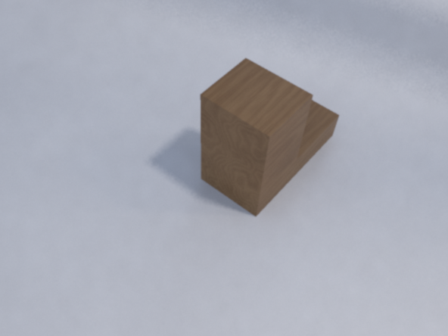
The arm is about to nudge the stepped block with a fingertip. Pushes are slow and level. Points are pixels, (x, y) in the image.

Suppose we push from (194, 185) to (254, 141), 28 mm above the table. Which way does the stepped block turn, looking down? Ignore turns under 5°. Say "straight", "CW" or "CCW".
straight
